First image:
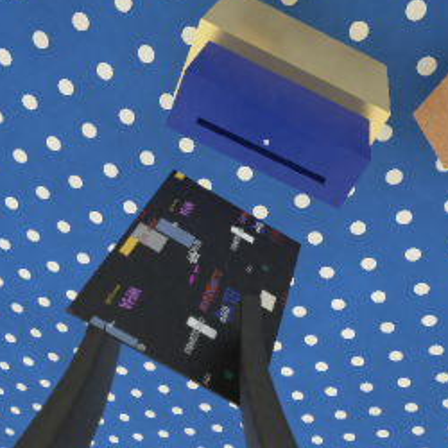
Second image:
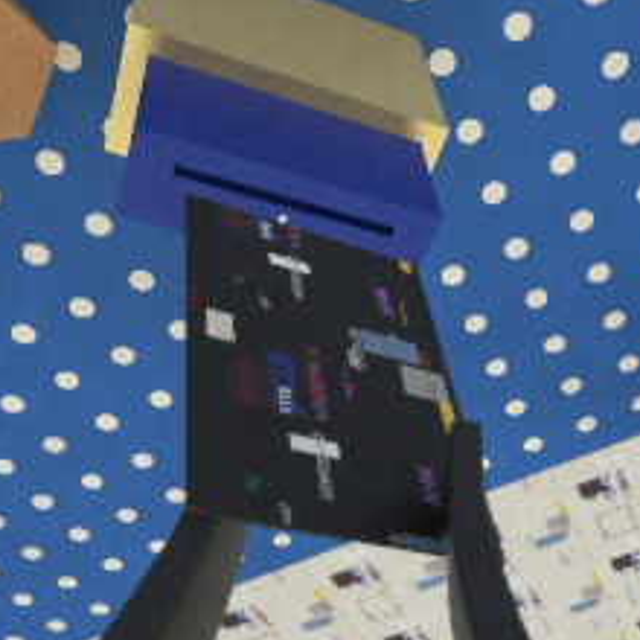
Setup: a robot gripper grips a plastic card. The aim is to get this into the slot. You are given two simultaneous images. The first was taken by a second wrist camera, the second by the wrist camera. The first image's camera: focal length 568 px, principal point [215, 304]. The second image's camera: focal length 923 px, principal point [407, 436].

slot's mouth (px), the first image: [261, 151]
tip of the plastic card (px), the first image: [237, 207]
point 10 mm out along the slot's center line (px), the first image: [257, 162]
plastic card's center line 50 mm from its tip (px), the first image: [201, 283]
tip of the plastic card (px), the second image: [306, 232]
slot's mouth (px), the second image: [287, 203]
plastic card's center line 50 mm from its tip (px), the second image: [332, 385]
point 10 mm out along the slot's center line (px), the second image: [288, 224]
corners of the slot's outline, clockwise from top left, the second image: [175, 165], [394, 228], [390, 237], [172, 175]
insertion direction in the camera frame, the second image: [-0.12, -0.69, 0.72]
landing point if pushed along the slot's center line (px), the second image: [301, 167]
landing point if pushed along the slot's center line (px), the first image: [250, 172]
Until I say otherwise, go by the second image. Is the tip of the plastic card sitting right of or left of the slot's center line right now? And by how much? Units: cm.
right, 0.39 cm
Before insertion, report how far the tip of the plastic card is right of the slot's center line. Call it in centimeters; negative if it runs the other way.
0.39
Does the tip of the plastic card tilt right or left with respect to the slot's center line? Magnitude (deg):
left, 3°
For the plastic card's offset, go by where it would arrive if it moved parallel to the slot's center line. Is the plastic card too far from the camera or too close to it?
Too close to the camera, by 9.3 mm.
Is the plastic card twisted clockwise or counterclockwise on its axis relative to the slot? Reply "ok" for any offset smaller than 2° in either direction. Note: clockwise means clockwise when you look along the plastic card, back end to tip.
clockwise
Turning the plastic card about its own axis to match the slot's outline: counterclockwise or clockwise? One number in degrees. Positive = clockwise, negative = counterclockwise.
-4
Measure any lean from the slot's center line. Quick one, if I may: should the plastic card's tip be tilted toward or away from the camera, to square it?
Away
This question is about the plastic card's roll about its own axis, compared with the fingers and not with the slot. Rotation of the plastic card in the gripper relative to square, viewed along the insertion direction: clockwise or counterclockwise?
Clockwise
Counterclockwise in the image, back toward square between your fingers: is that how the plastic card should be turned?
Yes
